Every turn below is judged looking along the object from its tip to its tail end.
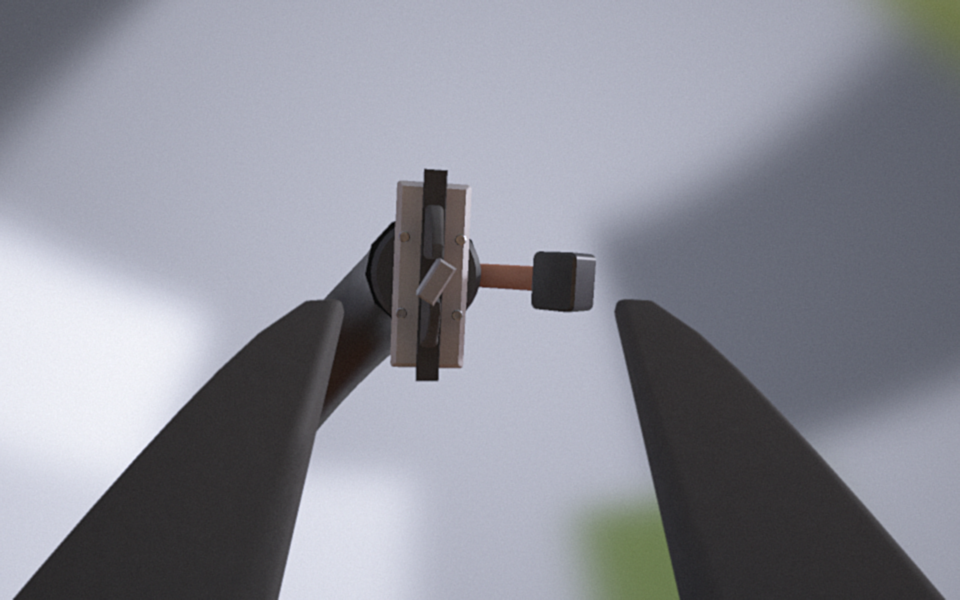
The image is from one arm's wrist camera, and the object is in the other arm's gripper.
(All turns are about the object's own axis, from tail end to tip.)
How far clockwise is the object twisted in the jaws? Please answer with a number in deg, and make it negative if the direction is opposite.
30
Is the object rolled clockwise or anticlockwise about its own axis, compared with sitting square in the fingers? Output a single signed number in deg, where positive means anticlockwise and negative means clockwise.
-30
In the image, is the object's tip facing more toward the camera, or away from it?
toward
